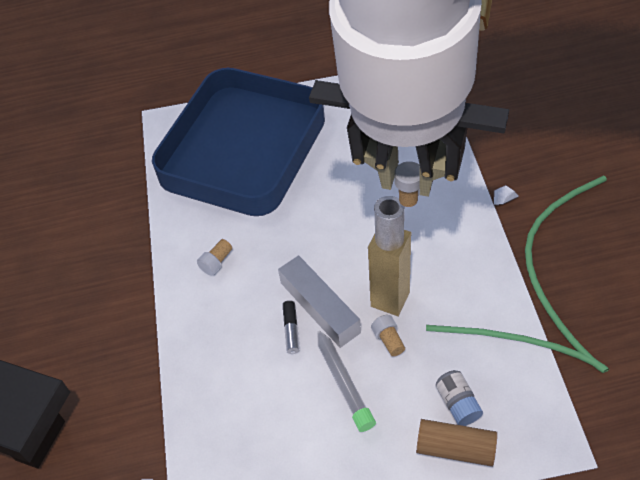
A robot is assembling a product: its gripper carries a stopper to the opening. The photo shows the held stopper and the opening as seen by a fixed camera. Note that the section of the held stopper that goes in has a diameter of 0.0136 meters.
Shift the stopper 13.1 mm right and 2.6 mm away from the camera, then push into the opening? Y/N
No. That move goes the wrong way. Shift the stopper 13.1 mm left and 2.6 mm away from the camera. Then guide it straight in.
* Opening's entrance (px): [389, 207]
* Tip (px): [408, 199]
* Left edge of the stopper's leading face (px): [399, 199]
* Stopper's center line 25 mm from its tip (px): [408, 175]
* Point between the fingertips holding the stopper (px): [409, 178]
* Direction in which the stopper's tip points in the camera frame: [0.07, 0.59, 0.81]
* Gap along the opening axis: 11.6 mm
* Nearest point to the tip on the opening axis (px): [389, 196]
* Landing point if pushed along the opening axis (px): [408, 210]
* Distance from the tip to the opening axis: 13.4 mm
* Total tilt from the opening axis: 0 degrees
